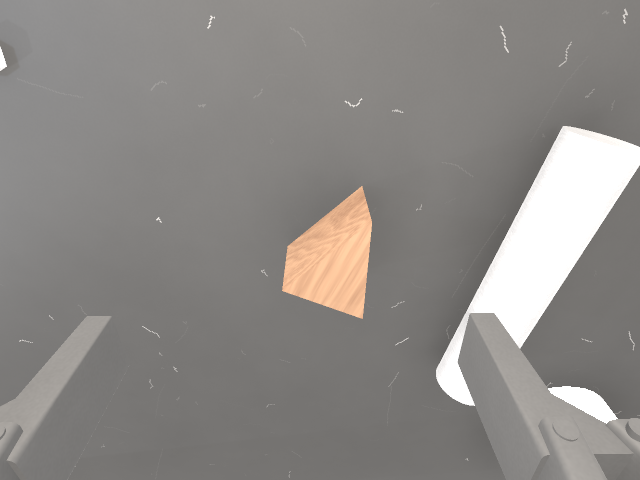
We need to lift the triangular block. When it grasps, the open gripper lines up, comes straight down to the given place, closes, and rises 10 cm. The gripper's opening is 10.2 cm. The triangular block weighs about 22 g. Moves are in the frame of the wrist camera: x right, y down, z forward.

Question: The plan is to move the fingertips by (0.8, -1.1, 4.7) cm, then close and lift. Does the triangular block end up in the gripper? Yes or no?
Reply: No

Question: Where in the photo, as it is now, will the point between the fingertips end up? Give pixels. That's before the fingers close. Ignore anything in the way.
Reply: (319, 285)
